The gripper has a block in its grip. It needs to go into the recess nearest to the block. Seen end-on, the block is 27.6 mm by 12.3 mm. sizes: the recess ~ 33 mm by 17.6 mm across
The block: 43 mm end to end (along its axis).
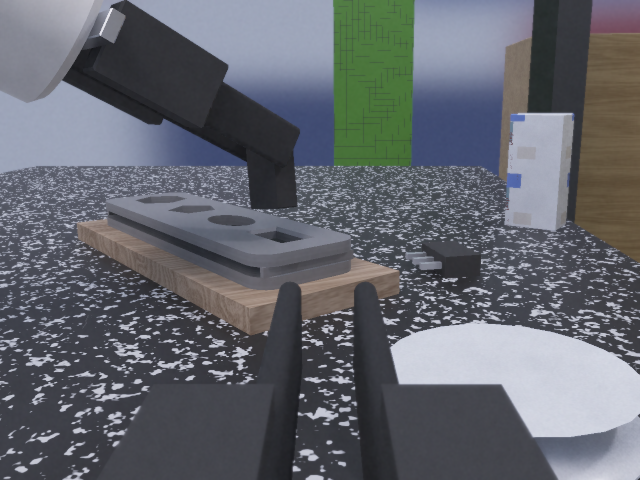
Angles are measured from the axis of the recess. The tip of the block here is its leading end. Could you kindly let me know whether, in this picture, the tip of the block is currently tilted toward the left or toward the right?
The tip is tilted toward the right.
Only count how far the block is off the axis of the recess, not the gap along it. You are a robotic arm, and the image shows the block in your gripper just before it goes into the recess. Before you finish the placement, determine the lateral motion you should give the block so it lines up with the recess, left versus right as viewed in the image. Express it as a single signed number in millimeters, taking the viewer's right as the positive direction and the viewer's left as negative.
+2.4 mm
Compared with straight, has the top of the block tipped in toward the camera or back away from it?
It has tipped 8 degrees back away from the camera.
